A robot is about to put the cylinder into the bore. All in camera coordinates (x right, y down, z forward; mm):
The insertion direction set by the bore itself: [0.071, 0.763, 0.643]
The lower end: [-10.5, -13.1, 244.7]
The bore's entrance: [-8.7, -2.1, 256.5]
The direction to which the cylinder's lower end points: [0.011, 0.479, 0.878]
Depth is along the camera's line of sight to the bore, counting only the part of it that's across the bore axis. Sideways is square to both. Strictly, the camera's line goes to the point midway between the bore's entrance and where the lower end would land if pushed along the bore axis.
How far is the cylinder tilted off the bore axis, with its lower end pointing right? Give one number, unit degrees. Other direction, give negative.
-1
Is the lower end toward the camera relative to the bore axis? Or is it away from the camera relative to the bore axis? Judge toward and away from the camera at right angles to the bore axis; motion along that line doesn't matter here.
Toward
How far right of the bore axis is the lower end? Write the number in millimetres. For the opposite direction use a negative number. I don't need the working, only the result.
-1
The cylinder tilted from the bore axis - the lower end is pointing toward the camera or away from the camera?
Away
